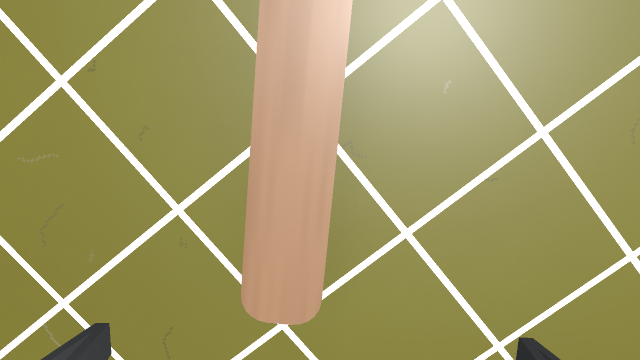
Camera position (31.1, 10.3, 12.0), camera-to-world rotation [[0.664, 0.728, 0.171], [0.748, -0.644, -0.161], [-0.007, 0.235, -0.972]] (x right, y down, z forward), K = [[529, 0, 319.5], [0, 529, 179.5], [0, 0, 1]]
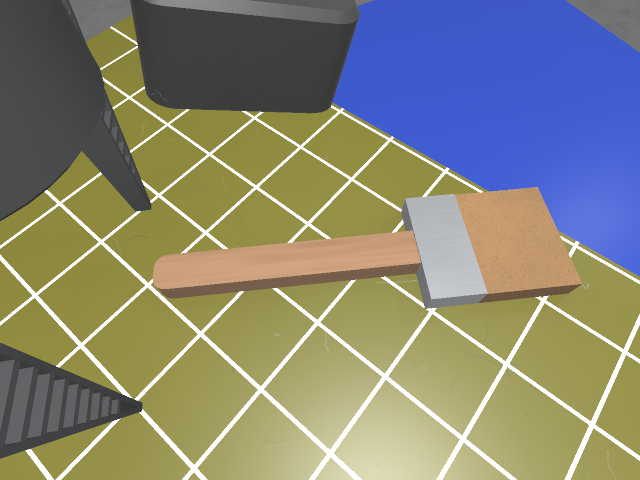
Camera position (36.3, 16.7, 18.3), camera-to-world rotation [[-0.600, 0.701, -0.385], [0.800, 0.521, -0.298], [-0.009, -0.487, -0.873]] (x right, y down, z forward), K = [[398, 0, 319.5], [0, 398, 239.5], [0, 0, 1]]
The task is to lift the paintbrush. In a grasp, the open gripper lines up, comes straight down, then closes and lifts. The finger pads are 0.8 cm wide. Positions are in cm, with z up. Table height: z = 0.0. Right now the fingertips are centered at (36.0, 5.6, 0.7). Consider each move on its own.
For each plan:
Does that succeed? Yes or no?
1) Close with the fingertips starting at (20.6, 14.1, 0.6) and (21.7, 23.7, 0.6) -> No
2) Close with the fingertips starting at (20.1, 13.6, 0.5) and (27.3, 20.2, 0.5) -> Yes
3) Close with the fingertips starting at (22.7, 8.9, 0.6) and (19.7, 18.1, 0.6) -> No
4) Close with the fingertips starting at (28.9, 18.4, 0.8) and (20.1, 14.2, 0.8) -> Yes
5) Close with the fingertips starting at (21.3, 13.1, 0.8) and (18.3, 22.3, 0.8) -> No
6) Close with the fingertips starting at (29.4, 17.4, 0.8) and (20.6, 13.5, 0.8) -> Yes
